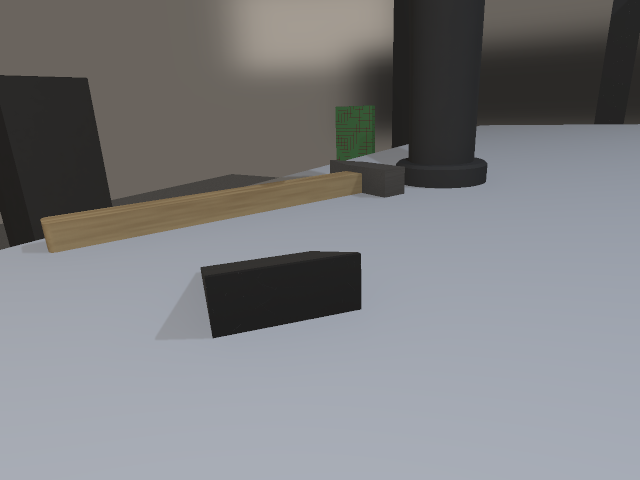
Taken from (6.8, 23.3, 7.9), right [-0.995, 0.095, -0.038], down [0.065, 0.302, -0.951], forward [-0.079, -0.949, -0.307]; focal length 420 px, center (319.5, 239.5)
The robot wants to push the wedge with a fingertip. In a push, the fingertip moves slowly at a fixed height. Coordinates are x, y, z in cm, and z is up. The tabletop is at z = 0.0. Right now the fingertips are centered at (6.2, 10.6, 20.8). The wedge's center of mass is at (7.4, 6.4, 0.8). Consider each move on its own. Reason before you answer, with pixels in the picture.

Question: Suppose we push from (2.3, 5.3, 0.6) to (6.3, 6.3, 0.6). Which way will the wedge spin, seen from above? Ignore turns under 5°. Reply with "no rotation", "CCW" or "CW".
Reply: Center of mass: (275, 279)
Path: (384, 266) to (299, 281)
Looking along the push, its line passes 0.1 cm left of the center of mass.
That leaves almost no lever to turn it.
Answer: no rotation

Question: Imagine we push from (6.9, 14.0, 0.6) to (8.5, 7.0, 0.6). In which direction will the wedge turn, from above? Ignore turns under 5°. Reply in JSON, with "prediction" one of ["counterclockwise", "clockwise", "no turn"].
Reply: Center of mass: (275, 279)
Path: (291, 397) to (247, 291)
Looking along the push, its line passes 1.2 cm left of the center of mass.
Pushing on the left turns it clockwise.
Answer: {"prediction": "clockwise"}

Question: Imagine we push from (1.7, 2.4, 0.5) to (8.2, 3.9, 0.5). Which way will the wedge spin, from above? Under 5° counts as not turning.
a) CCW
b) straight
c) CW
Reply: Center of mass: (275, 279)
Path: (382, 248) to (259, 266)
Looking along the push, its line passes 2.7 cm right of the center of mass.
Pushing on the right turns it counterclockwise.
Answer: a

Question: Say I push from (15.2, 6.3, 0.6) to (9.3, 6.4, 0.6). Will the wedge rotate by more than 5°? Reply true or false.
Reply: Center of mass: (275, 279)
Path: (89, 295) to (231, 285)
The line of the push goes through the center of mass.
That leaves almost no lever to turn it.
Answer: false

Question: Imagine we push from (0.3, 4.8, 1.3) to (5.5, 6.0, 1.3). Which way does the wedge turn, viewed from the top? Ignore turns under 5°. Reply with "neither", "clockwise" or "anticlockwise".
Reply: Center of mass: (275, 279)
Path: (423, 245) to (316, 261)
The line of the push goes through the center of mass.
That leaves almost no lever to turn it.
Answer: neither

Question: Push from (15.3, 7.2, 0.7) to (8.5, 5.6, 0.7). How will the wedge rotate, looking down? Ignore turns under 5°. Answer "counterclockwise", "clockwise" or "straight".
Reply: Center of mass: (275, 279)
Path: (76, 304) to (251, 276)
Looking along the push, its line passes 1.0 cm left of the center of mass.
Pushing on the left turns it clockwise.
Answer: clockwise

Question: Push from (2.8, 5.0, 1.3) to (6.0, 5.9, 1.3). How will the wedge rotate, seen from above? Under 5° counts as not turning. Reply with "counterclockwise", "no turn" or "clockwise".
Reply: Center of mass: (275, 279)
Path: (372, 250) to (304, 261)
Looking along the push, its line passes 0.2 cm right of the center of mass.
That leaves almost no lever to turn it.
Answer: no turn
